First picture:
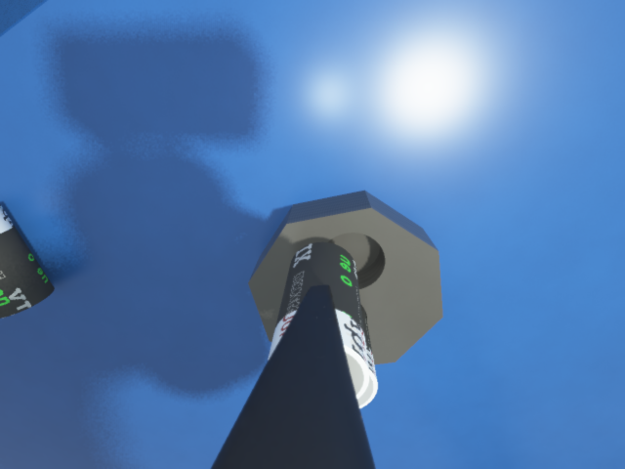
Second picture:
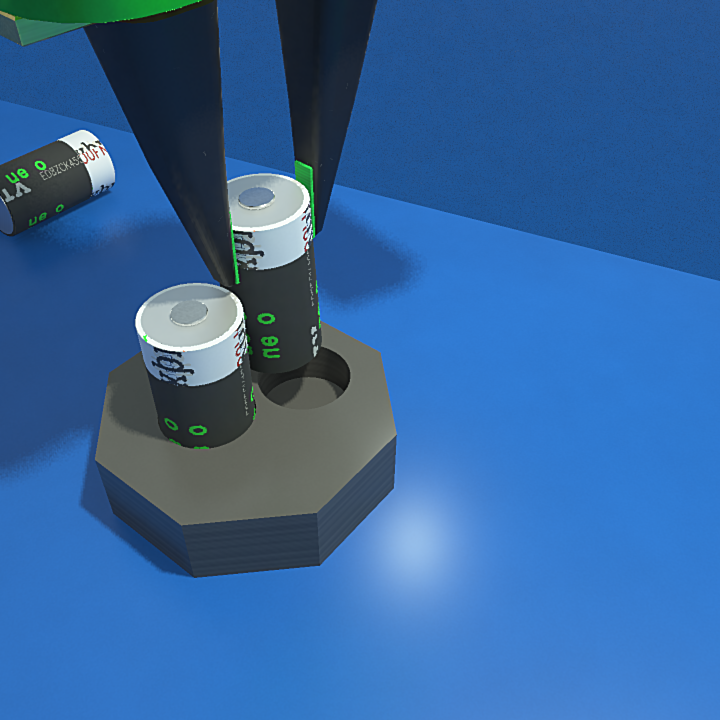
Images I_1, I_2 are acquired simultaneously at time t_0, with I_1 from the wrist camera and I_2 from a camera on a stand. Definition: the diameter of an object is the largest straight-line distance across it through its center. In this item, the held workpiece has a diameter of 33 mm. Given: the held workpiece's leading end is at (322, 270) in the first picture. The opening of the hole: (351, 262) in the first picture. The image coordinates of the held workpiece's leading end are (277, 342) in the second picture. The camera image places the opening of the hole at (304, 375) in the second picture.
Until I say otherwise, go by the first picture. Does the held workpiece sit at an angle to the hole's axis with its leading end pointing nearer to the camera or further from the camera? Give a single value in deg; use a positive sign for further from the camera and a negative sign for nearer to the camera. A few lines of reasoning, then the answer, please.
If it were straight, the held workpiece would be seen about 31° from end-on
It's seen about 34° from end-on
Its rear end leans 34 - 31 = 3° further from the camera, so its leading end points nearer to the camera
Answer: -3

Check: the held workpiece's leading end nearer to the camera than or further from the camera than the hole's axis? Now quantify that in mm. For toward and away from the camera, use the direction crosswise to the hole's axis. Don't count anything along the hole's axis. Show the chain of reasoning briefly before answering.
The first picture: leading end at (322, 270), hole at (351, 262)
The second picture: leading end at (277, 342), hole at (304, 375)
Let g be the gap along the axis, d the offset away from the first picture's camera, and s the offset to the right in the first picture
s ≈ -14.6 mm
In the first picture it looks 2.3 mm out along the axis: 0.5 g + 0.86 d + 0.08 s = 2.3
In the second picture it looks 12.8 mm out along the axis: 0.72 g - 0.43 d - 0.55 s = 12.8
Solving: g = 6.7 mm, d = 0.1 mm
Answer: Further, 0.1 mm

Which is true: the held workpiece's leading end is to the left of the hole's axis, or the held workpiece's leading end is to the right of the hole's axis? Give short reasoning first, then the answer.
Leading end at (322, 270), hole at (351, 262)
Gap along the axis ≈ 6.7 mm
Pushed straight in, it lands at (323, 264)
Its miss has a component of 28.5 px to the left
Scale that way ≈ 1.95 px/mm
Offset = 28.5 / 1.95 = 14.6 mm
Answer: Left

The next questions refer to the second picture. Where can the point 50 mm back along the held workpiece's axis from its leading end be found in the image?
(261, 229)

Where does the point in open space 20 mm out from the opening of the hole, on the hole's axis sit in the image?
(301, 334)

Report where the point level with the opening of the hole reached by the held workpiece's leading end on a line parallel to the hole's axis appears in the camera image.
(278, 355)
